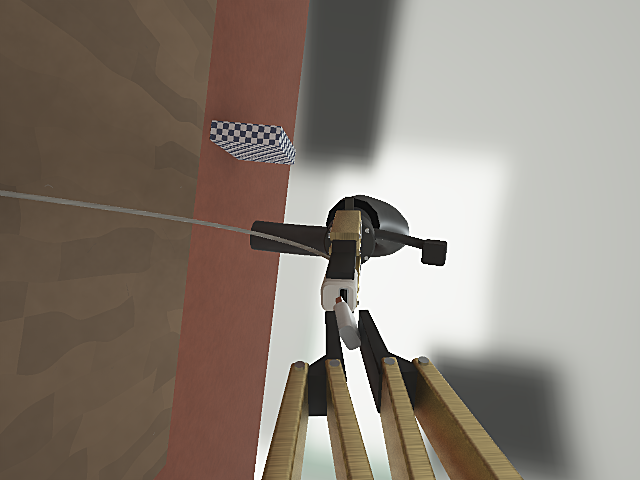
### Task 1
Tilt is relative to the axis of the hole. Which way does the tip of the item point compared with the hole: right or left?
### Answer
Left
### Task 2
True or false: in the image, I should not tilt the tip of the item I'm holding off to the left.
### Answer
True
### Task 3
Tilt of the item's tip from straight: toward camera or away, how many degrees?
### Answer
Away, 2°
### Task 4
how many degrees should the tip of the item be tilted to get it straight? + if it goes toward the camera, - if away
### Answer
+2°
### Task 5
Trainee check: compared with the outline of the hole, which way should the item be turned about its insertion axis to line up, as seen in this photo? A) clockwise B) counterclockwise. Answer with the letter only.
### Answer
A
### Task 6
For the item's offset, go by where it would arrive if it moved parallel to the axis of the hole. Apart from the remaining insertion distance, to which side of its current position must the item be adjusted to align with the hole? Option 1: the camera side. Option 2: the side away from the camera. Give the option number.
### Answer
2
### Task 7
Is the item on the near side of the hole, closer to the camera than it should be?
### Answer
Yes
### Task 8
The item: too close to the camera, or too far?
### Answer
Too close
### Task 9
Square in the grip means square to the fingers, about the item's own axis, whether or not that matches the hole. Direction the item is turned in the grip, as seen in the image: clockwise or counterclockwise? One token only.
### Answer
counterclockwise
